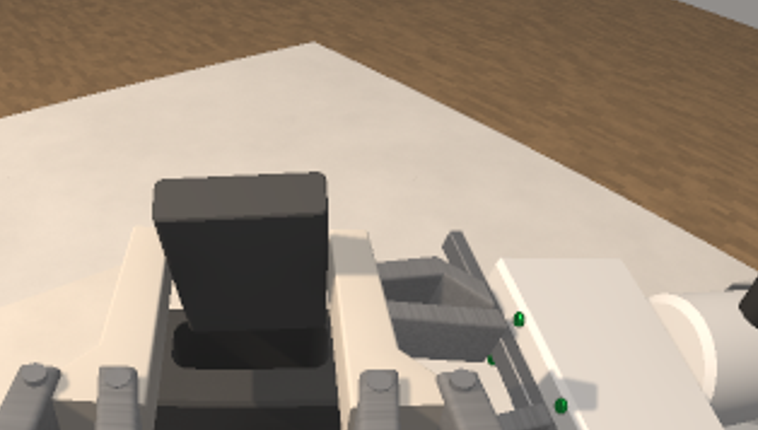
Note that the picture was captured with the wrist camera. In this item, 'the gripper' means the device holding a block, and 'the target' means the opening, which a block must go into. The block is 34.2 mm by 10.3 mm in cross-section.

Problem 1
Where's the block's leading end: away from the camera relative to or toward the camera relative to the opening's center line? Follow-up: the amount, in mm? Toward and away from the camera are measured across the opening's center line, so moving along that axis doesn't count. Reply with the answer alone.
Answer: away, 2.2 mm
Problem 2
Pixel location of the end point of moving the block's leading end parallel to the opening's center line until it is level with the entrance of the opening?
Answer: (257, 337)
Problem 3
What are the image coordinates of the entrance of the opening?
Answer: (250, 344)
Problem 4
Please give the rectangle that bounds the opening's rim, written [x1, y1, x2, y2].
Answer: [172, 319, 329, 369]
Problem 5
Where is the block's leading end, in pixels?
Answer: (257, 312)
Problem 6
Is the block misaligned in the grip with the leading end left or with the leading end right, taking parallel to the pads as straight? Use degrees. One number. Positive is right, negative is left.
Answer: 5
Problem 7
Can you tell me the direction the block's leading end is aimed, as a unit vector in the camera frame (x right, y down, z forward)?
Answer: [0.06, 0.60, 0.80]
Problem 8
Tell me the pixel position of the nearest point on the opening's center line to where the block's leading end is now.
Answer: (250, 318)
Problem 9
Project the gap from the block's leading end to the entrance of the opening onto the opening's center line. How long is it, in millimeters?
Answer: 10.0 mm
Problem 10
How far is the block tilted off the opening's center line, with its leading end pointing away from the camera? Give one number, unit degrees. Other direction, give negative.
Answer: 15
